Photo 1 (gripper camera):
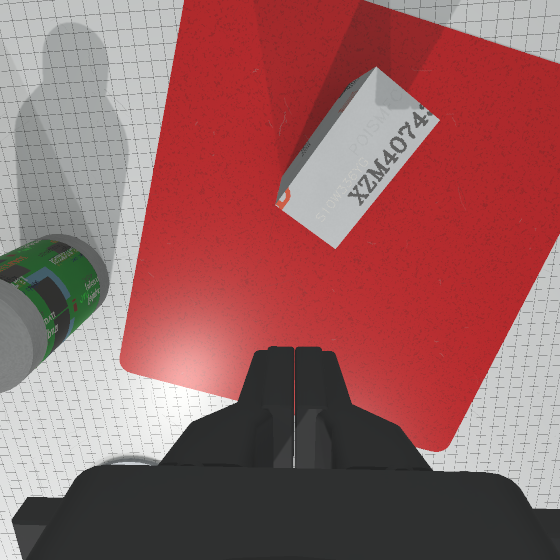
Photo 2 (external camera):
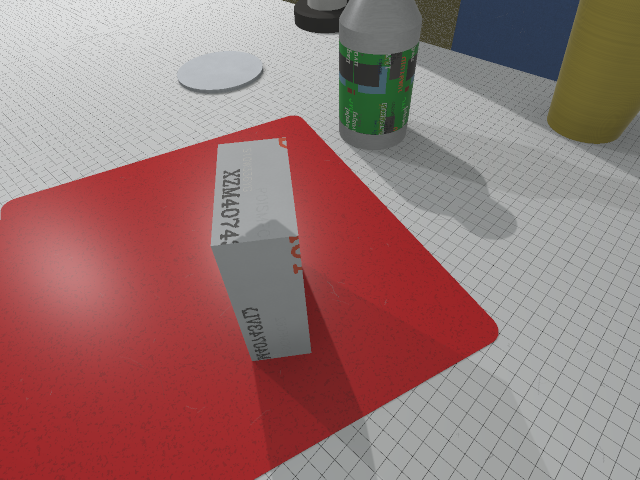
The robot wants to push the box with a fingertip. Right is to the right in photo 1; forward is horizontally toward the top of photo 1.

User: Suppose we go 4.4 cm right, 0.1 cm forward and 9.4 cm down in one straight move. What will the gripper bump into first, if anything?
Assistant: Nothing
